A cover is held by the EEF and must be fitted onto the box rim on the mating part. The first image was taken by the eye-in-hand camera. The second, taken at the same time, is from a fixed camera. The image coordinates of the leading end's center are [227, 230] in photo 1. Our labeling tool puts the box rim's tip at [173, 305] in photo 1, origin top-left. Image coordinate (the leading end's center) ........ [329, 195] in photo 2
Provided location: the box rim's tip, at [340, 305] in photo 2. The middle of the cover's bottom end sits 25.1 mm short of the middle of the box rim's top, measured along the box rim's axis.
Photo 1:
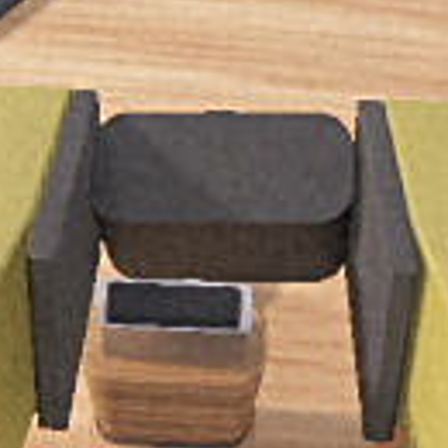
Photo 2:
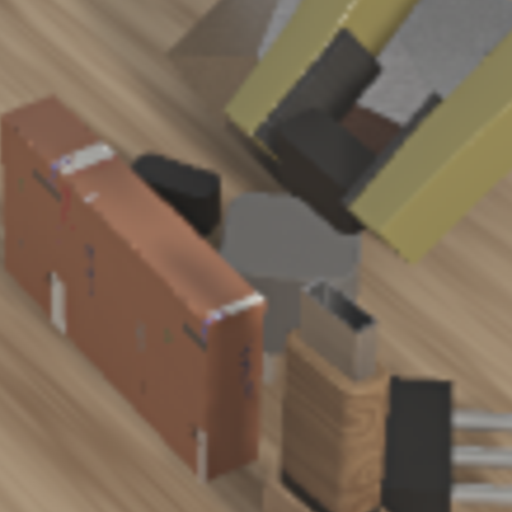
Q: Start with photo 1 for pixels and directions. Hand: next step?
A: Swing the cover's back end 5.6° to the right and 4.0° toward the viewer, pivoting on its leading end. Move the cover 5.2 mm to the left. Then slide it straight on.
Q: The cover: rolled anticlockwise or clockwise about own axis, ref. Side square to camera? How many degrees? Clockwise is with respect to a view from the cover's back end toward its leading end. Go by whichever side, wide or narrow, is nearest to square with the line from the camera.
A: Clockwise, 7.7°
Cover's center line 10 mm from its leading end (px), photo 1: [222, 182]
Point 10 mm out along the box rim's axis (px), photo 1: [174, 277]
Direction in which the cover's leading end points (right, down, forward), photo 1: [0.07, 0.45, 0.89]
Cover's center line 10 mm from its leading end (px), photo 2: [332, 159]
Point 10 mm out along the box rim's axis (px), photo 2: [342, 267]
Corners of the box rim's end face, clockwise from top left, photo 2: [299, 288], [322, 276], [380, 322], [358, 334]
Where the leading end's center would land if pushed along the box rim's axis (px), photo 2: [324, 291]
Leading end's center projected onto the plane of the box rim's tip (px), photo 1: [218, 310]
